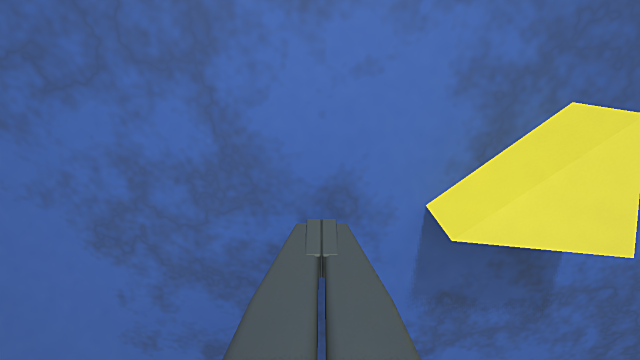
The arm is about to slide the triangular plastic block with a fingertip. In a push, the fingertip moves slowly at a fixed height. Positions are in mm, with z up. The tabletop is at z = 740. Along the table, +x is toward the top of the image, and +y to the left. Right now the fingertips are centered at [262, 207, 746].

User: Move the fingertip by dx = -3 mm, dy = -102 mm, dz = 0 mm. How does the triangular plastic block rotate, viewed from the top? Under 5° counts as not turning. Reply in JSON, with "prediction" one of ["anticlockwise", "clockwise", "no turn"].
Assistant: {"prediction": "no turn"}
